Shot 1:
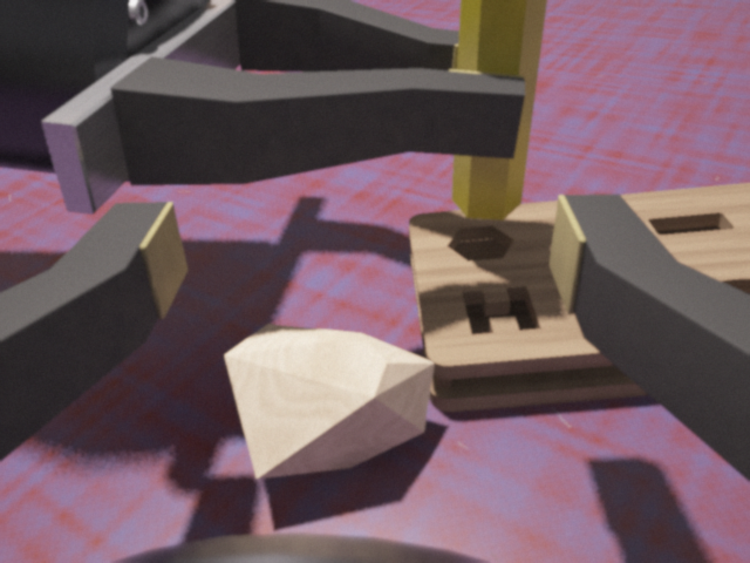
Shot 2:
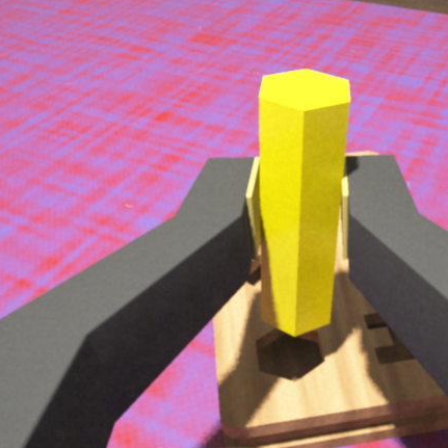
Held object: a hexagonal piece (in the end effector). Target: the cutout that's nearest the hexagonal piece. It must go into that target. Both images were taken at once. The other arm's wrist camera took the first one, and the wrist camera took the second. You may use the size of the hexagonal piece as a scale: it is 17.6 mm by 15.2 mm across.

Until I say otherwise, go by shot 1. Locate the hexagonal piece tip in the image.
x=486, y=201
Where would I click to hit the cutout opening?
x=480, y=242
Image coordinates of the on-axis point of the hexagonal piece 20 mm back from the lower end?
x=492, y=130
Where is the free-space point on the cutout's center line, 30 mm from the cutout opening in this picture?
x=481, y=140
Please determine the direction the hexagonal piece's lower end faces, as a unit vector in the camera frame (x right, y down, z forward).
[0.04, 0.76, 0.65]
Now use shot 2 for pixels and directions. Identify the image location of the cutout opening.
x=289, y=350
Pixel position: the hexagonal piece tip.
x=296, y=307
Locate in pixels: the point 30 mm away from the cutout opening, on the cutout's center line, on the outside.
x=285, y=260
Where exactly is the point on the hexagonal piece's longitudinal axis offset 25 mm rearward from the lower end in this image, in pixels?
x=299, y=218
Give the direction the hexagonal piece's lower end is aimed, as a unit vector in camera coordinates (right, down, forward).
[-0.04, 0.81, 0.59]
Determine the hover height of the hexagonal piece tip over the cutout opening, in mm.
14
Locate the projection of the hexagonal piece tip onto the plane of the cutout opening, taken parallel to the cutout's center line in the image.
x=297, y=346
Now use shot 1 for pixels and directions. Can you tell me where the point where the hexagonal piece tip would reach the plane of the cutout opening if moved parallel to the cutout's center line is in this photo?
x=485, y=246
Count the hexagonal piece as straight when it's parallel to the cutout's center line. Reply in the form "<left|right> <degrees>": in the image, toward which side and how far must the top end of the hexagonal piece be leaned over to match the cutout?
left 3
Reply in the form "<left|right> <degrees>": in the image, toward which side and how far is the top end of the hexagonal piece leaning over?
right 3
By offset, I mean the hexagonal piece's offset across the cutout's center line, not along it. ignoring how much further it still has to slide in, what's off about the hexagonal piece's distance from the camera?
it's too close
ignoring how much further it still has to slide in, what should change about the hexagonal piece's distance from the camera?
make it farther
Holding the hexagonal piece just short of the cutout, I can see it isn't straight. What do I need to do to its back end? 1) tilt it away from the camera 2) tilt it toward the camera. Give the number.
1
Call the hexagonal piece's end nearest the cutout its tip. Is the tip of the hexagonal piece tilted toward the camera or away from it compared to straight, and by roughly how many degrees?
Away from the camera, 3°
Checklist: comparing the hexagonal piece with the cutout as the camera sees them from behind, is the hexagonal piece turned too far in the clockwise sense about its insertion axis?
Yes
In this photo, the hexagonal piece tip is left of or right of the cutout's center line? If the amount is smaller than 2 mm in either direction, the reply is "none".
none
